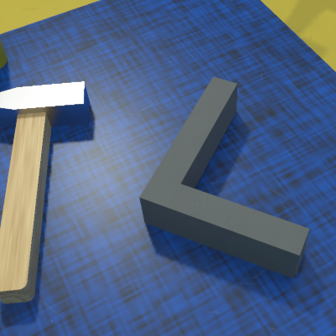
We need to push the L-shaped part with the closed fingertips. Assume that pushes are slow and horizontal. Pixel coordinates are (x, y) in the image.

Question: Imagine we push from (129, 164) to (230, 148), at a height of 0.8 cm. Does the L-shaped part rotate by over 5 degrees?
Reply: Yes.
